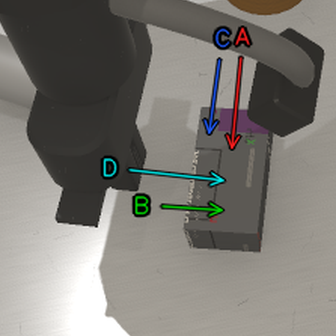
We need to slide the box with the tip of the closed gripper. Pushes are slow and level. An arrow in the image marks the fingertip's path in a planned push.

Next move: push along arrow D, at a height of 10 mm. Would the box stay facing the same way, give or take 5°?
Yes.
